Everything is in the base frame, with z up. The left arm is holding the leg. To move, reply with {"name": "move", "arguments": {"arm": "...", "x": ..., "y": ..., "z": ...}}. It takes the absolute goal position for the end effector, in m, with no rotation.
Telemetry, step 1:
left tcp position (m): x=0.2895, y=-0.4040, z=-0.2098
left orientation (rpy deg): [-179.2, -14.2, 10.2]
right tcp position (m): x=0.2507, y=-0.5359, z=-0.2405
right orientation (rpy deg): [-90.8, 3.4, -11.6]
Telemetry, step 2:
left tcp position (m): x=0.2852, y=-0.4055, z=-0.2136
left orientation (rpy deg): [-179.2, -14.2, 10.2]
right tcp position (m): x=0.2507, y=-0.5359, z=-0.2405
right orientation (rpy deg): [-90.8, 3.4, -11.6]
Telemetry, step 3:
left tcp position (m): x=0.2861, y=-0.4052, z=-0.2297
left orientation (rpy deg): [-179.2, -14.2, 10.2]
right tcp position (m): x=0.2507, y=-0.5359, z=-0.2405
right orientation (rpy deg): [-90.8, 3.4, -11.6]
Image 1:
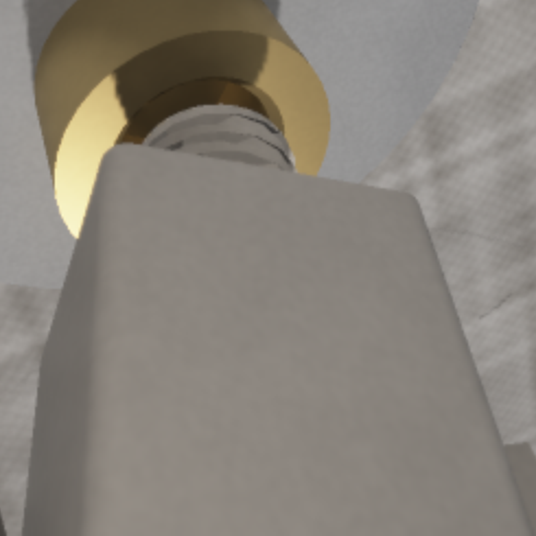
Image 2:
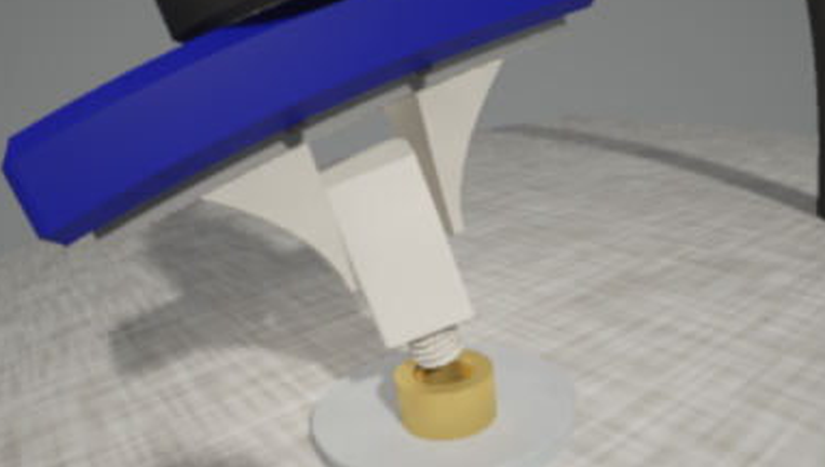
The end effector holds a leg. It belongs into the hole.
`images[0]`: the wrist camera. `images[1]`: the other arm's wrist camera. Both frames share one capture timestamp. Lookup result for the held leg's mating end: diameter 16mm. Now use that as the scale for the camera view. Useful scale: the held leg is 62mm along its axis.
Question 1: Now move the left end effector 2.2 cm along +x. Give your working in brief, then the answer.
Now at x=0.2861, y=-0.4052, z=-0.2297
Move by x=0.0220, y=0.0000, z=0.0000
x: 0.2861 + 0.0220 = 0.3081
y: -0.4052 + 0.0000 = -0.4052
z: -0.2297 + 0.0000 = -0.2297
=> {"name": "move", "arguments": {"arm": "left", "x": 0.3081, "y": -0.4052, "z": -0.2297}}
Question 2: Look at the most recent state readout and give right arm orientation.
[-90.8, 3.4, -11.6]
